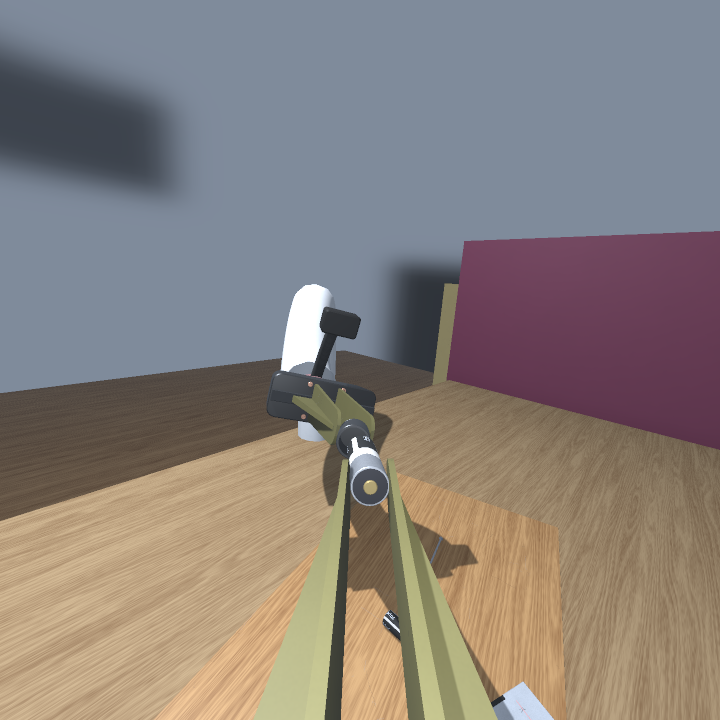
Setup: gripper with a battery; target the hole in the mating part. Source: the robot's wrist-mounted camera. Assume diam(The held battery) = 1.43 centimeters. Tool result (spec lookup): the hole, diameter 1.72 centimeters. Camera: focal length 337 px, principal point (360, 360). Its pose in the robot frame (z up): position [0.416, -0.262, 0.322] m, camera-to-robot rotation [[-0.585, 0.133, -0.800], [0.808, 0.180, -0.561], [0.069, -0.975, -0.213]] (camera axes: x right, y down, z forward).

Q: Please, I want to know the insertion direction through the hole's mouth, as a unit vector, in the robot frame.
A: [-0.79, -0.56, -0.24]
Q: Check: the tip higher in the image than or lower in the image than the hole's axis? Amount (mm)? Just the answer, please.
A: 1.4 mm higher
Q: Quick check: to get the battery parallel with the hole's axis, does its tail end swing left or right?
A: Left
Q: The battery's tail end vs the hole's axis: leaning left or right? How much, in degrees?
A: 3.1 degrees right
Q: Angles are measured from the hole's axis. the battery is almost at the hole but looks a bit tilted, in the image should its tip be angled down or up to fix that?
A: its tip should be angled down.
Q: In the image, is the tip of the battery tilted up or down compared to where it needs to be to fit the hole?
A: up
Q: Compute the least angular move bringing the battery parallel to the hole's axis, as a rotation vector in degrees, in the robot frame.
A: [2, -1, -3]
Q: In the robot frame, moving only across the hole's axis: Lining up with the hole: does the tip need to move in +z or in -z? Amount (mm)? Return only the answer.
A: 1.7 mm -z
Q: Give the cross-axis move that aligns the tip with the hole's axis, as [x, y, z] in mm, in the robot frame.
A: [2.8, -3.2, -1.7]
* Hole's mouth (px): (353, 442)
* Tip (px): (361, 449)
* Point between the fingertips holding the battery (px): (368, 474)
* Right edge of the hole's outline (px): (368, 442)
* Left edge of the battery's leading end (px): (347, 449)
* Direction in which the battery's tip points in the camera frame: [-0.06, 0.00, 1.00]
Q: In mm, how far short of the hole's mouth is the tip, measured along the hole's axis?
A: Hard to tell from nearly end-on: about 17 to 38 mm. A side view would help.
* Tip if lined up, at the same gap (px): (352, 452)
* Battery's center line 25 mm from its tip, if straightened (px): (361, 463)
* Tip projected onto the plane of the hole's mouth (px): (360, 439)
